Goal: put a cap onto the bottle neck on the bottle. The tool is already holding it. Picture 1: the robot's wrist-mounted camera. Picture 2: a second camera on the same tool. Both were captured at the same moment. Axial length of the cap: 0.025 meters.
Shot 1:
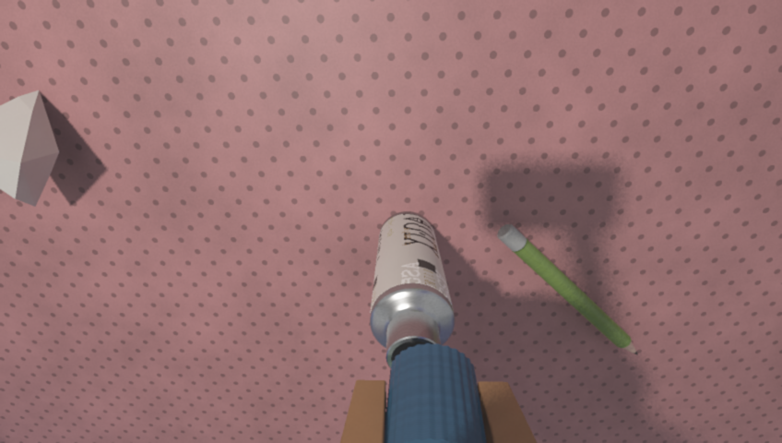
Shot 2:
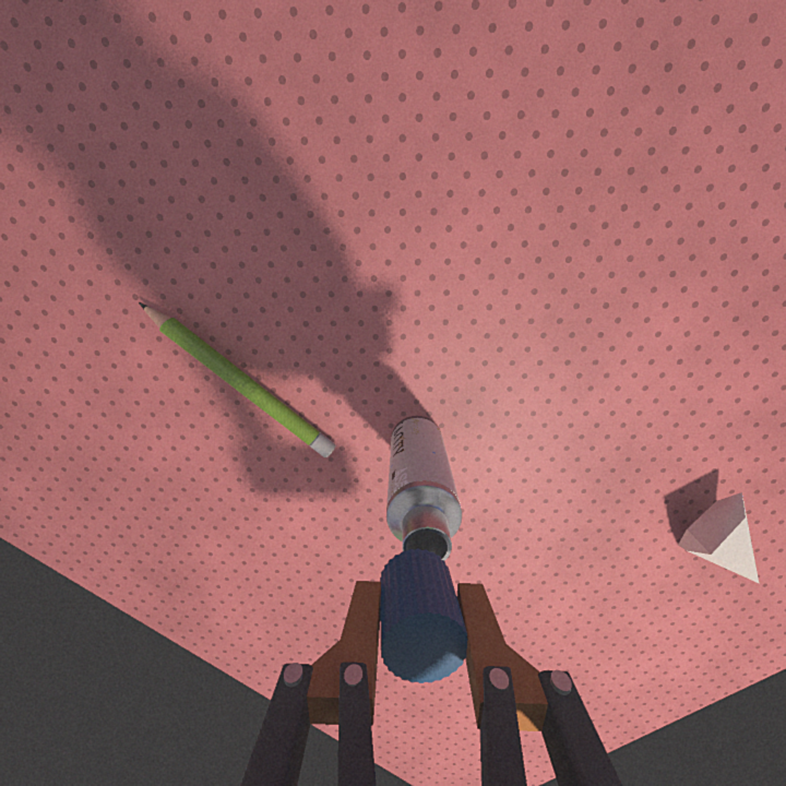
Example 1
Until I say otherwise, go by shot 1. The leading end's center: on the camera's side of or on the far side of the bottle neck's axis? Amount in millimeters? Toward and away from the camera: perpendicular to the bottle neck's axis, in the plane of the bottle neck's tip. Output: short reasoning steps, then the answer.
Shot 1: leading end at [432, 372], bottle neck at [414, 358]
Shot 2: leading end at [415, 579], bottle neck at [427, 548]
Let g be the gap along the axis, d the offset away from shot 1's camera, and s the offset to the right in shot 1
s ≈ 5.3 mm
In shot 1 it looks 4.1 mm out along the axis: 0.73 g + 0.69 d - 0.02 s = 4.1
In shot 2 it looks 9.9 mm out along the axis: 0.69 g - 0.72 d = 9.9
Solving: g = 9.8 mm, d = -4.3 mm
So: camera's side, 4.3 mm
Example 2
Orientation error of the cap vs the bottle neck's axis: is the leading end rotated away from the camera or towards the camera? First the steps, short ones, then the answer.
Leading end at [432, 372]
10 mm back along its center line: [433, 404]
If it were straight, that would be at [435, 402]
The difference has a component of 2.1 px away from the camera
At about 2.5 px/mm, that's 2.1 / 2.5 = 0.8 mm
Its back end leans asin(0.8 / 10) = 5° that way, so its leading end points towards the camera
So: towards
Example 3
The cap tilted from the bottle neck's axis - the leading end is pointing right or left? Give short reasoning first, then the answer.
Leading end at [432, 372]
10 mm back along its center line: [433, 404]
If it were straight, that would be at [435, 402]
The difference has a component of 2.8 px left
At about 3.62 px/mm, that's 2.8 / 3.62 = 0.8 mm
Its back end leans asin(0.8 / 10) = 5° that way, so its leading end points right
So: right
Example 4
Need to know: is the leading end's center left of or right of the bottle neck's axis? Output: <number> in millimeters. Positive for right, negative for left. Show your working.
Leading end at [432, 372], bottle neck at [414, 358]
Gap along the axis ≈ 9.8 mm
Pushed straight on, it lands at [429, 348]
Its miss has a component of 15.8 px right
Scale that way ≈ 2.98 px/mm
Offset = 15.8 / 2.98 = 5.3 mm
So: 5.3
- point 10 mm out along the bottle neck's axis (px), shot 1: [415, 384]
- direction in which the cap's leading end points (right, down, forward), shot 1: [0.09, -0.48, 0.87]
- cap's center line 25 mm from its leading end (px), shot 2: [424, 647]
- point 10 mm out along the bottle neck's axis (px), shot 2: [429, 569]
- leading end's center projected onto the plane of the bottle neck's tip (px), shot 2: [414, 557]
